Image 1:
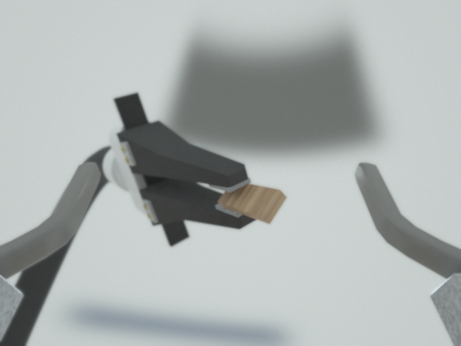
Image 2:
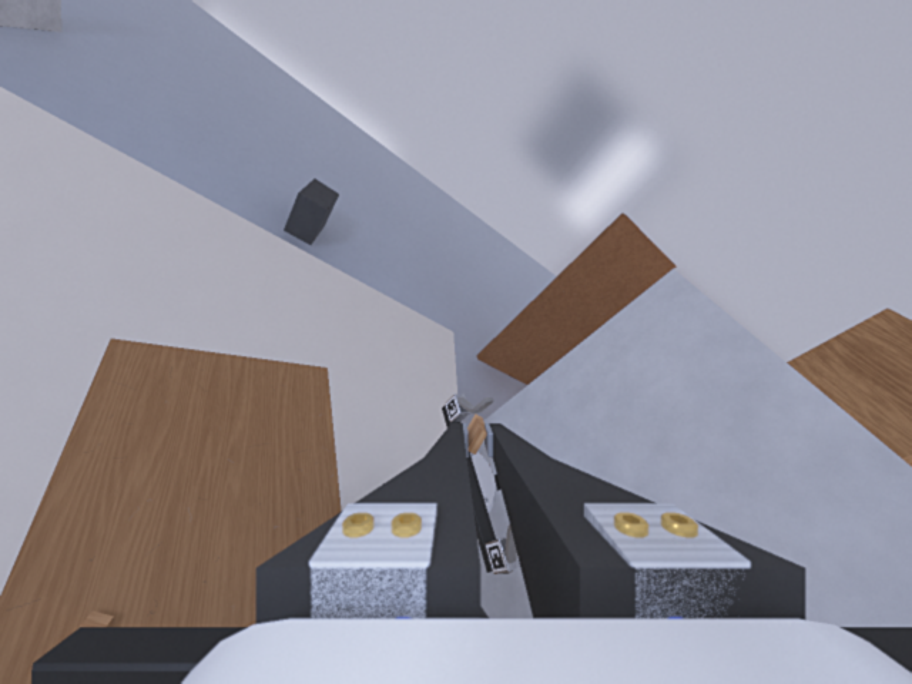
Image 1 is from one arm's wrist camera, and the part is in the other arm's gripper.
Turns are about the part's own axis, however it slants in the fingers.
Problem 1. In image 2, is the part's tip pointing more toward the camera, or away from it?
Away
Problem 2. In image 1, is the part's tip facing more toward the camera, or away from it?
Toward
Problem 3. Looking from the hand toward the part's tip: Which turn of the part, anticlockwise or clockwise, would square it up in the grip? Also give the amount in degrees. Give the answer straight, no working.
30° anticlockwise
